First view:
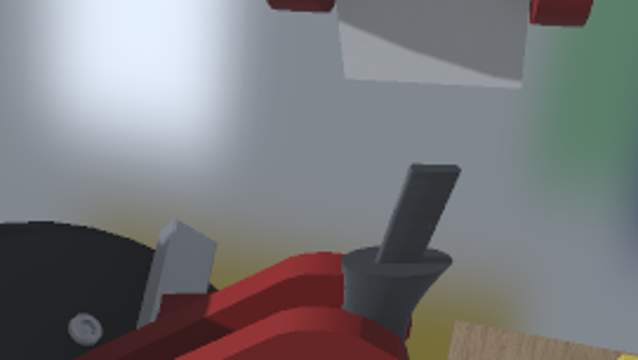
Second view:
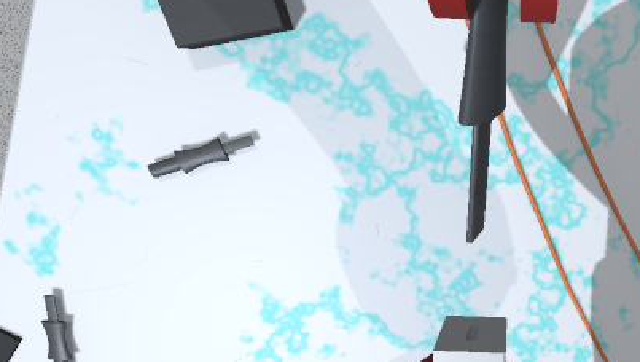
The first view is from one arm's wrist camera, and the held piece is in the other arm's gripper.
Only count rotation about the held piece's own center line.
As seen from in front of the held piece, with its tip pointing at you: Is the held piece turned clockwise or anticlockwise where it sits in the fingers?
Anticlockwise

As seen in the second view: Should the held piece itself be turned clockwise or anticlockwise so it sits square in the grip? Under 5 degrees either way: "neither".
Anticlockwise
